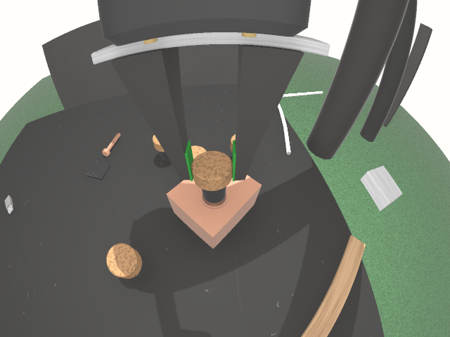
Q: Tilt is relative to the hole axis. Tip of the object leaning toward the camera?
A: Yes
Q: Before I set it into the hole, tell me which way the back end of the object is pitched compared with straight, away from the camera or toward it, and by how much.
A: Away from the camera by 3.9°
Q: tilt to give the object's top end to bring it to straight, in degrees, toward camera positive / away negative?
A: +3.9°
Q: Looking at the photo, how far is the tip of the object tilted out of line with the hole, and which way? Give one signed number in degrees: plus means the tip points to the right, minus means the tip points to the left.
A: 3.3°
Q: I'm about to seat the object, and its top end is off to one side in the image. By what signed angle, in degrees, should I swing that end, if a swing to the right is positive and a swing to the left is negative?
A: 3.3°
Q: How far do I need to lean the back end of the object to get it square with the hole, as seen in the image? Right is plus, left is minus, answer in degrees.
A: 3.3°
